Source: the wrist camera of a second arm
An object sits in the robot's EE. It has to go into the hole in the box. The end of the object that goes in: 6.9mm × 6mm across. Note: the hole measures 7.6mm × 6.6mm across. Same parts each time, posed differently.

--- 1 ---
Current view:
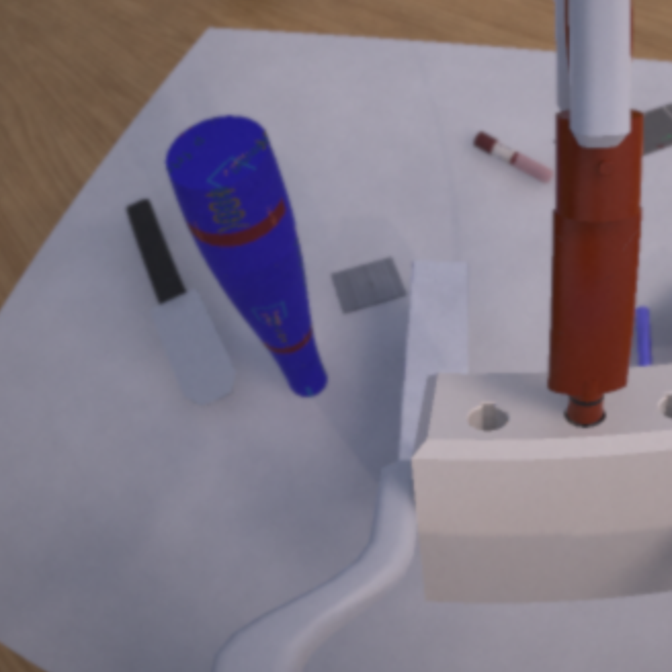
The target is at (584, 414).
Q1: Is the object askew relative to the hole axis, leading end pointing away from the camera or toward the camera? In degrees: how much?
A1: 0 deg
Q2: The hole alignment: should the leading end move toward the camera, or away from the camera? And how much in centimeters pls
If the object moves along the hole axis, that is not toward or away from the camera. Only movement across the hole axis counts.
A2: 0.00 cm
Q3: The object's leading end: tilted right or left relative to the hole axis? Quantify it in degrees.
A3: 0 deg
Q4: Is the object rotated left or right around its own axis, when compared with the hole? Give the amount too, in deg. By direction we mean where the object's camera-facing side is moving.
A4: 0 deg
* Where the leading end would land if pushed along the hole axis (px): (584, 414)
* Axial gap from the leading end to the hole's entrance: 0.02 cm

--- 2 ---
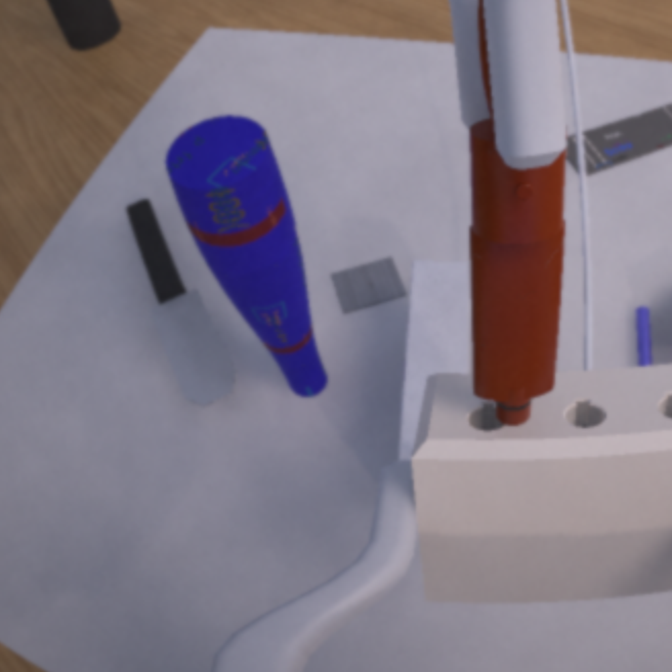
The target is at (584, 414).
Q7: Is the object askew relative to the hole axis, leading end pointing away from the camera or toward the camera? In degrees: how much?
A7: Away, 8 deg
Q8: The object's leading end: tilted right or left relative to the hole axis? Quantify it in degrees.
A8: Left, 1 deg
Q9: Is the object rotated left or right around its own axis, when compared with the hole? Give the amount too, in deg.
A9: Right, 6 deg
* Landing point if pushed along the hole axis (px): (513, 416)
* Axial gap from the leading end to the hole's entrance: 0.05 cm

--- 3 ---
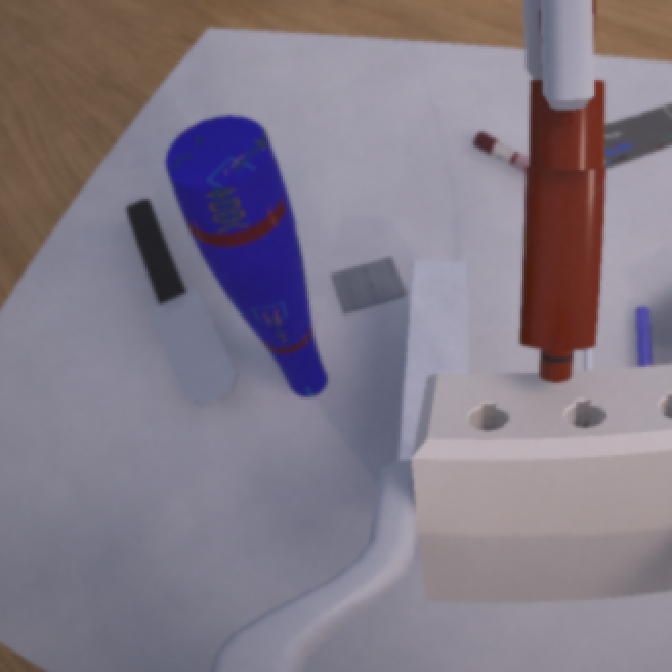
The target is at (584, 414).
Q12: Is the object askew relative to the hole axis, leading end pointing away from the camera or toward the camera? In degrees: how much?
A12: Toward, 10 deg
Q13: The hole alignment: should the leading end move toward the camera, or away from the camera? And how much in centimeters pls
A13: Toward, 0.65 cm
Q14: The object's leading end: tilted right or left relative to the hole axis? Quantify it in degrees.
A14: Left, 1 deg
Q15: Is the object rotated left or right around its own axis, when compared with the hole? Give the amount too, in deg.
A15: Left, 6 deg
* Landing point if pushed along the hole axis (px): (554, 391)
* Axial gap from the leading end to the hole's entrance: 0.35 cm

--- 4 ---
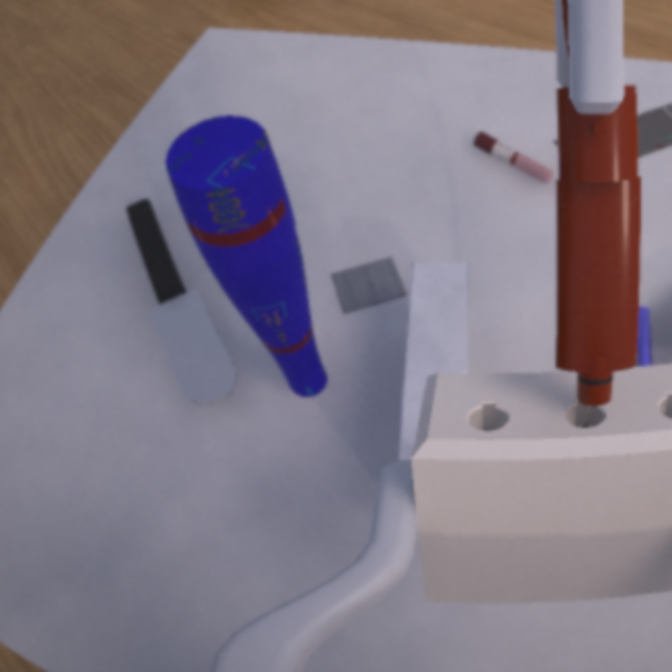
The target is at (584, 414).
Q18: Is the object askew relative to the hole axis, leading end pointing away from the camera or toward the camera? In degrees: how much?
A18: Toward, 10 deg
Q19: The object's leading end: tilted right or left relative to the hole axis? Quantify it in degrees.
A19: Right, 2 deg
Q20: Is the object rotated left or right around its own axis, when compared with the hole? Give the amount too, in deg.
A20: Left, 6 deg
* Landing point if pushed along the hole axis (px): (592, 414)
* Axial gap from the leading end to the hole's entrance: 0.34 cm

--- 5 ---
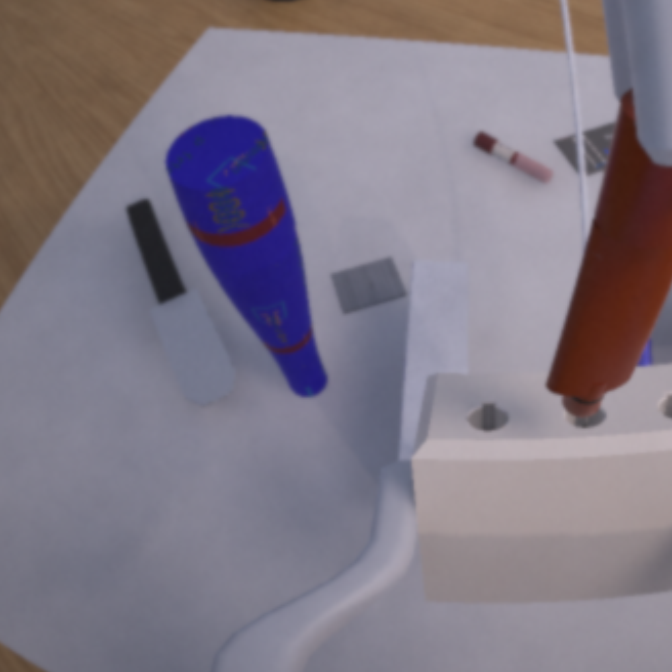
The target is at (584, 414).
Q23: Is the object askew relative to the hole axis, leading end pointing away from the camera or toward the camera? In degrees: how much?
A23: Away, 19 deg
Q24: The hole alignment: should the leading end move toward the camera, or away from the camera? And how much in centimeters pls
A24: Away, 0.80 cm
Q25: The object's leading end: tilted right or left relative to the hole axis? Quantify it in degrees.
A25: Left, 10 deg
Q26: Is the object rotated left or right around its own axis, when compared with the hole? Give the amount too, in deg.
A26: Right, 13 deg
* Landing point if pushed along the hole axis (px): (576, 444)
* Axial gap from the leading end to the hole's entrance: 0.89 cm
